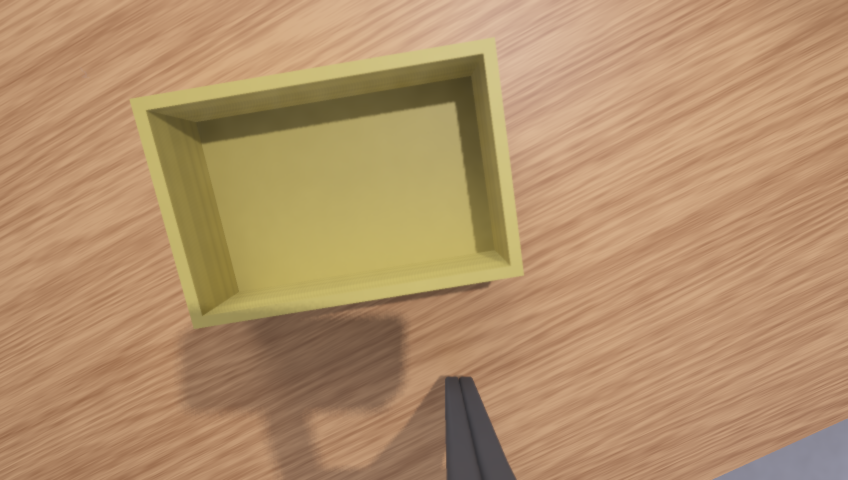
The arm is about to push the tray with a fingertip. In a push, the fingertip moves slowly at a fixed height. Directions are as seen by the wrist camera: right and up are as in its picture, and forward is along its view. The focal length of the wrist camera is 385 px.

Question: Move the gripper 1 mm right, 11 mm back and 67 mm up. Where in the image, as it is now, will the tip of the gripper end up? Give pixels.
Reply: (462, 224)

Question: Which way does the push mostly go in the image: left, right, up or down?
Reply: up

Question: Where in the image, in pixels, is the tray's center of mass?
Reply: (346, 189)

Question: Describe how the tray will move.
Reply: It slides, and turns counterclockwise by about 15° (seen from above).
